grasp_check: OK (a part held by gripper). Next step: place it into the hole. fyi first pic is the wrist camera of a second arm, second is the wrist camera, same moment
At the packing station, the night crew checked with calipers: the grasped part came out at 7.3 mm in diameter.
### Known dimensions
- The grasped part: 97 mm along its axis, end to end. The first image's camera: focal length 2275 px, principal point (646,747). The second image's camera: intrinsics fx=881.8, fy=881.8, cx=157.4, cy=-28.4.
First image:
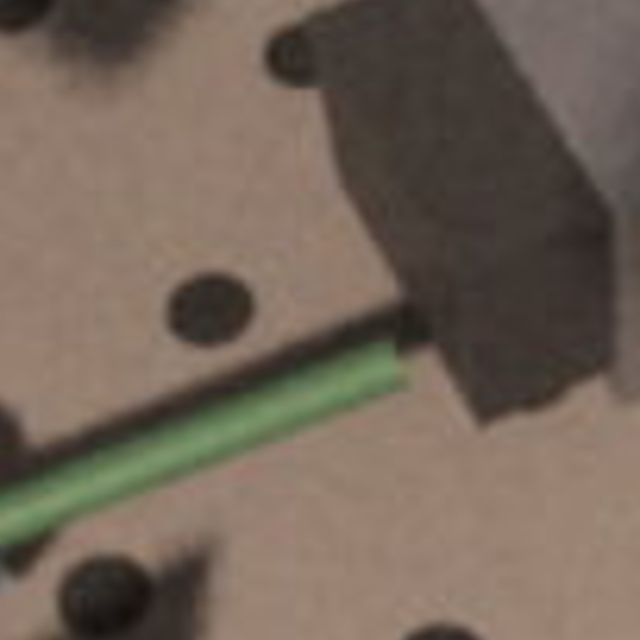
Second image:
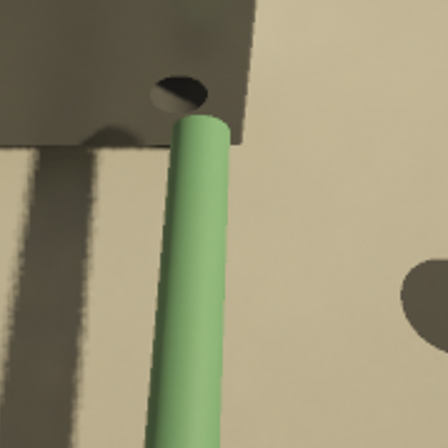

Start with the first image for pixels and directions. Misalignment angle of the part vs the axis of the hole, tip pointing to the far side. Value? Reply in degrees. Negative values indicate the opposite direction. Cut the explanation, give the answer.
-6

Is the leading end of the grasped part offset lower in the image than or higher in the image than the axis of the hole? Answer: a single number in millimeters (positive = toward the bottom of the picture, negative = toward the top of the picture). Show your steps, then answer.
Tip at (398,361), hole at (443,333)
Gap along the axis ≈ 7.8 mm
Pushed straight in, it lands at (450,338)
Its miss has a component of 6.9 px toward the bottom of the picture
Scale that way ≈ 7.52 px/mm
Offset = 6.9 / 7.52 = 0.9 mm
Answer: 0.9

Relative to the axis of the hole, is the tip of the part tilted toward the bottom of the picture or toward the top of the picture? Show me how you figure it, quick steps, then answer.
Tip at (398,361)
50 mm back along its center line: (50,500)
If it were straight, that would be at (53,511)
The difference has a component of 11.8 px toward the top of the picture
At about 7.77 px/mm, that's 11.8 / 7.77 = 1.5 mm
Its rear end leans asin(1.5 / 50) = 2° that way, so its tip points toward the bottom of the picture
Answer: Down

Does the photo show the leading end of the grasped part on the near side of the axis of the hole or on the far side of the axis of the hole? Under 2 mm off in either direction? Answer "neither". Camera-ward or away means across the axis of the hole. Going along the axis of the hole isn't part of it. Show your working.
The first image: tip at (398,361), hole at (443,333)
The second image: tip at (200,131), hole at (178,94)
Let g be the gap along the axis, d the offset away from the first image's camera, and s the offset downward in the first image
s ≈ 0.9 mm
In the first image it looks 7.1 mm out along the axis: 0.98 g + 0.18 d = 7.1
In the second image it looks 2.6 mm across the axis (right is positive): -0.58 d + 0.82 s = 2.6
Solving: g = 7.8 mm, d = -3.2 mm
Answer: Near side
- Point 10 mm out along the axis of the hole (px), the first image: (377,362)
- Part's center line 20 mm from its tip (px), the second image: (191,287)
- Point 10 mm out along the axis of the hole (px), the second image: (180,157)
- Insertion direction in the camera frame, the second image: [0.00, -0.67, 0.74]
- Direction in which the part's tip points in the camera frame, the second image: [0.08, -0.72, 0.69]
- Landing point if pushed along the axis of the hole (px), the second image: (198,84)

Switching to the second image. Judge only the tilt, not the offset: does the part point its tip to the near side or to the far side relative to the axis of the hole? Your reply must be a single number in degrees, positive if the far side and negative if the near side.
-4
